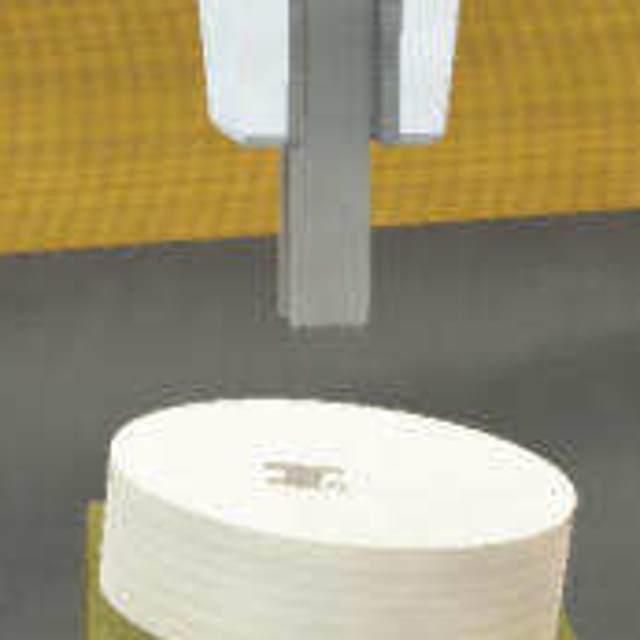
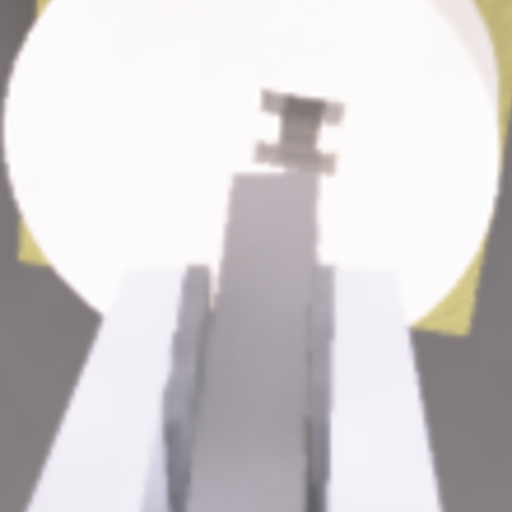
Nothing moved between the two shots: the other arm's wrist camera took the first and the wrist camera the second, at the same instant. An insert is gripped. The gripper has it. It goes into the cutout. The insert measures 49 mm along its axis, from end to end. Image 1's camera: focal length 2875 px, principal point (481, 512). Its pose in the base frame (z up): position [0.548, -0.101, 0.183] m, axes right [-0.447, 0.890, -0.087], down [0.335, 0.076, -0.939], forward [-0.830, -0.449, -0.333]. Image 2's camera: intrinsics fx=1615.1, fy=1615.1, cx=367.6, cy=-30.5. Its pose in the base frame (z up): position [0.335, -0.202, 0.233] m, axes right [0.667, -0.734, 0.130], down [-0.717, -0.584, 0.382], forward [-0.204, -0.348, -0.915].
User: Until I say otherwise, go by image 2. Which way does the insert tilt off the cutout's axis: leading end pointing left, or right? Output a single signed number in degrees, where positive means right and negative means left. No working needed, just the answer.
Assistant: -6
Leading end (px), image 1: (323, 322)
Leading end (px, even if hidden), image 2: (277, 205)
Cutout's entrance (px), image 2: (298, 133)
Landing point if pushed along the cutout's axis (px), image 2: (300, 120)
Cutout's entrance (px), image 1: (304, 475)
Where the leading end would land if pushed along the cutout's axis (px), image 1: (305, 480)

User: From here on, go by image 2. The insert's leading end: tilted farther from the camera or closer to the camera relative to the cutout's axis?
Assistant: Closer
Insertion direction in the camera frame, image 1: [-0.13, 0.94, 0.30]

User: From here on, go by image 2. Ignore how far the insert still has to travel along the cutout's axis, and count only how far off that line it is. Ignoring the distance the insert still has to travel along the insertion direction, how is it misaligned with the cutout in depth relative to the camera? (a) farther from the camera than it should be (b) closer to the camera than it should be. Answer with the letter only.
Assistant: b
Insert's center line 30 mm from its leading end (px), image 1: (324, 52)
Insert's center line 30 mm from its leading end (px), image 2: (258, 422)
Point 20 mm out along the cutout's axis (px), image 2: (272, 227)
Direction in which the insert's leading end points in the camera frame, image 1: [-0.02, 0.97, 0.23]

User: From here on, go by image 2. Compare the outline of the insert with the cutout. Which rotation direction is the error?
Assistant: Counterclockwise

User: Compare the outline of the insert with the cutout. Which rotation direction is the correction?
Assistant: Clockwise
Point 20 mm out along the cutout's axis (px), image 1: (323, 307)
